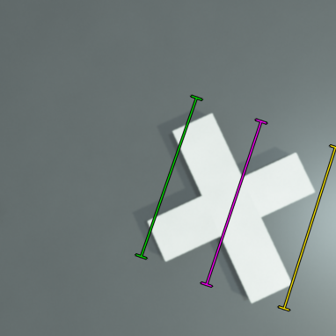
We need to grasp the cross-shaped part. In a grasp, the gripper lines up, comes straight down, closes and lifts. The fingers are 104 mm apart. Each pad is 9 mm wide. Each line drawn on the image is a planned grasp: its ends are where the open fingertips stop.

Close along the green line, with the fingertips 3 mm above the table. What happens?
It slips out as the fingers close.
